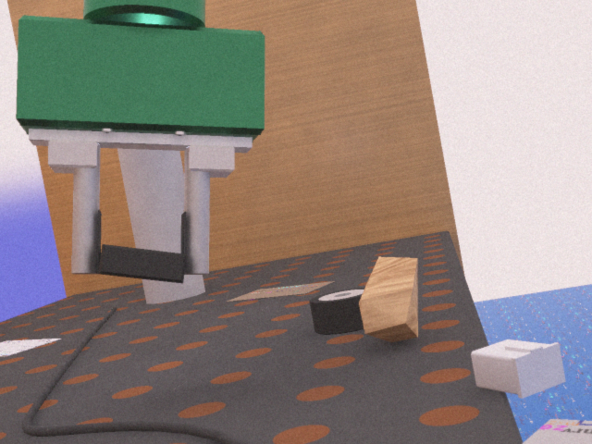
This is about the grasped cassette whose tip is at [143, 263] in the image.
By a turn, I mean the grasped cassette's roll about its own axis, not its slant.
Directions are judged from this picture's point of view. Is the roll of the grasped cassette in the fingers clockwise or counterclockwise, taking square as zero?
clockwise
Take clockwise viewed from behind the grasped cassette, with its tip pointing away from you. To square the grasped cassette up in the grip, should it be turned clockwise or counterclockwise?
clockwise
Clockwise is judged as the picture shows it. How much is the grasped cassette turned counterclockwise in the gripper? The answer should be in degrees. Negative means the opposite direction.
-6
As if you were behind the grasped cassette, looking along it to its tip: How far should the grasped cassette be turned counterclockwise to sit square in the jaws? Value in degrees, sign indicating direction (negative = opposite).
-6
